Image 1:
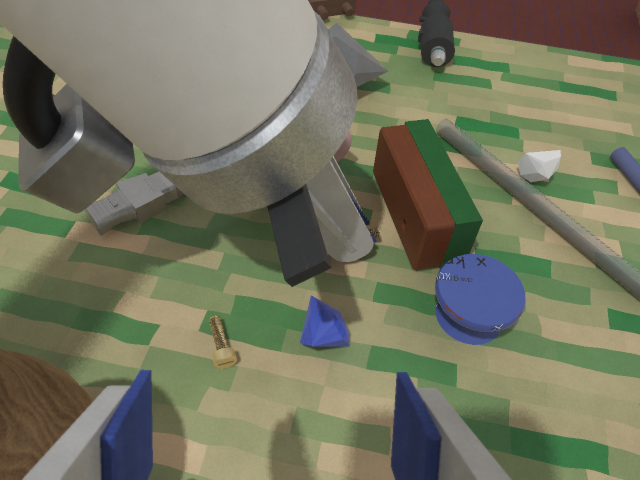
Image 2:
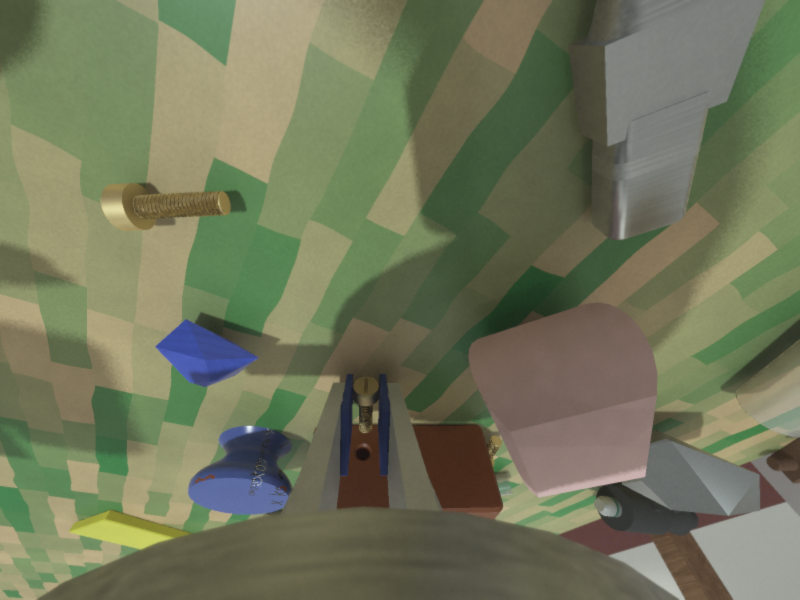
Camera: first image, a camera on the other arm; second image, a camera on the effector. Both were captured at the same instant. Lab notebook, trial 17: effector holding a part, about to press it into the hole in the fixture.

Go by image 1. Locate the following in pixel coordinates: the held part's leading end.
[378, 232]
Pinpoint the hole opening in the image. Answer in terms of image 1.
[404, 225]
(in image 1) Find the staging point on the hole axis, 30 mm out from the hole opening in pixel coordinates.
[344, 234]
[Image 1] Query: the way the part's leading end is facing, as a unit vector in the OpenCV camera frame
[0.97, -0.23, 0.09]
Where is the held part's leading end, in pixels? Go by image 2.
[365, 427]
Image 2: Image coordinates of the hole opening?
[363, 452]
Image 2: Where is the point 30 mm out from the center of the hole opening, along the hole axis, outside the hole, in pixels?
[363, 409]
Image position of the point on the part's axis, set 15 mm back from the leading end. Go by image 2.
[365, 400]
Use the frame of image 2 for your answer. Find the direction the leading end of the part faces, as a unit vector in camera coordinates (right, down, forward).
[-0.05, 0.84, 0.53]
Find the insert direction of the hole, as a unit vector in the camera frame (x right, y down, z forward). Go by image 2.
[-0.06, 0.77, 0.63]
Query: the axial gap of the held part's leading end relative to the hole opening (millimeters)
12
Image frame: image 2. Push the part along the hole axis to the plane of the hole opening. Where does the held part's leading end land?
[365, 443]
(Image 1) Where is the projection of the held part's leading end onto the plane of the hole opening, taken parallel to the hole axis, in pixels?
[402, 228]
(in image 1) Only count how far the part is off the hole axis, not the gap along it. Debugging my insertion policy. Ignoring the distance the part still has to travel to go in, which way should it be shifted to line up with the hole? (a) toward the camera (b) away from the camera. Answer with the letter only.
a
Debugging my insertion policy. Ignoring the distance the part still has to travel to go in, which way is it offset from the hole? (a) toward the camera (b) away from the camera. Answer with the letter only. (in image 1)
b
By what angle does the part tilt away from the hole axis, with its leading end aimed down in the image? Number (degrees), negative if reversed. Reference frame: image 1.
-4.8
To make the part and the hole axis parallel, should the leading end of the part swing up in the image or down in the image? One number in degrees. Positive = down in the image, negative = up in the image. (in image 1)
+4.8
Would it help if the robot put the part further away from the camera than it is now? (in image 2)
No
